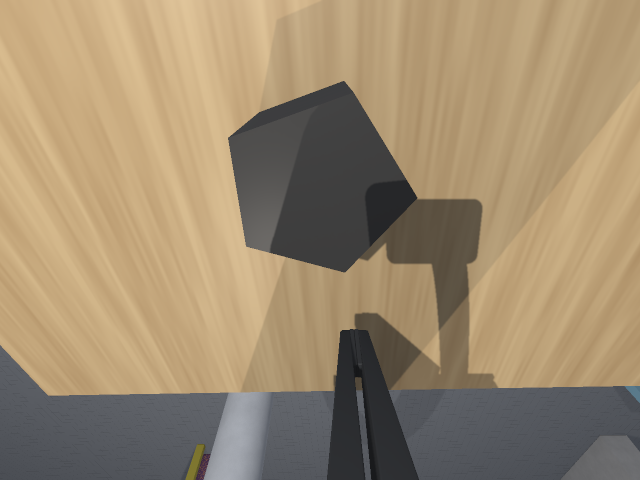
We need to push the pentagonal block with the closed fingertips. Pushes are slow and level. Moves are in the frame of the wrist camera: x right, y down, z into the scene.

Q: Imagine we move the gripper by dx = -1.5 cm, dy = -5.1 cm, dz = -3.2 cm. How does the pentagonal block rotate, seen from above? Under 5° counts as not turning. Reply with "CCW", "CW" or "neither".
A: neither
